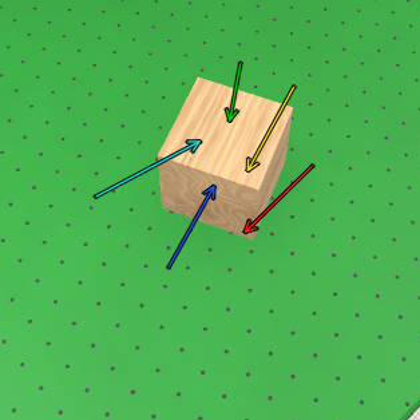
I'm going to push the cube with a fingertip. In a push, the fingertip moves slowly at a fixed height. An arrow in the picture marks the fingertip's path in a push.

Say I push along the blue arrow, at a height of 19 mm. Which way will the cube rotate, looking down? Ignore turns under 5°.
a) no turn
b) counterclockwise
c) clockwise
a
